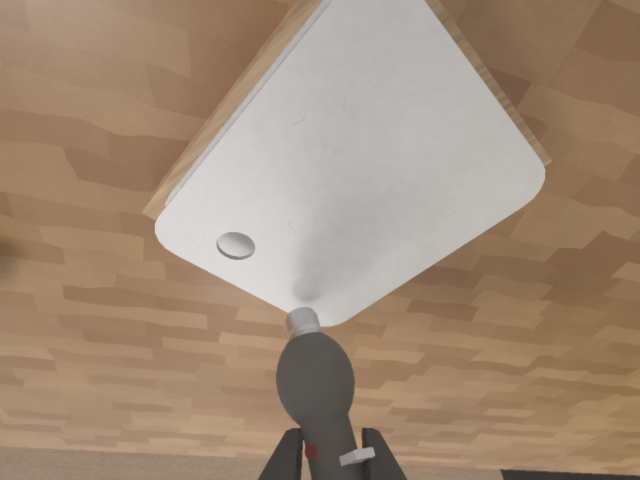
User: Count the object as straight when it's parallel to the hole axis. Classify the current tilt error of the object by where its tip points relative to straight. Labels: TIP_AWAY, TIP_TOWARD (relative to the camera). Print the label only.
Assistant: TIP_TOWARD
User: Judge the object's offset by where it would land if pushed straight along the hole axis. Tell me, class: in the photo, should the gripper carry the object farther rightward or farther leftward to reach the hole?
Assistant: It should carry it farther leftward.
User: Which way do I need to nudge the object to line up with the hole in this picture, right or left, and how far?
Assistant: Left, 21 mm
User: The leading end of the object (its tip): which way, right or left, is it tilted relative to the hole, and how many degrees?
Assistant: Left, 14°
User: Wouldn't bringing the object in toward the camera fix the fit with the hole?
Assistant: Yes
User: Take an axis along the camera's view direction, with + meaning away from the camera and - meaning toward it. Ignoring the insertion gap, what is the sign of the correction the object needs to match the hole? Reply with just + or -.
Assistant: -
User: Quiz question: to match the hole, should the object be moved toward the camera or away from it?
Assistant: Toward it
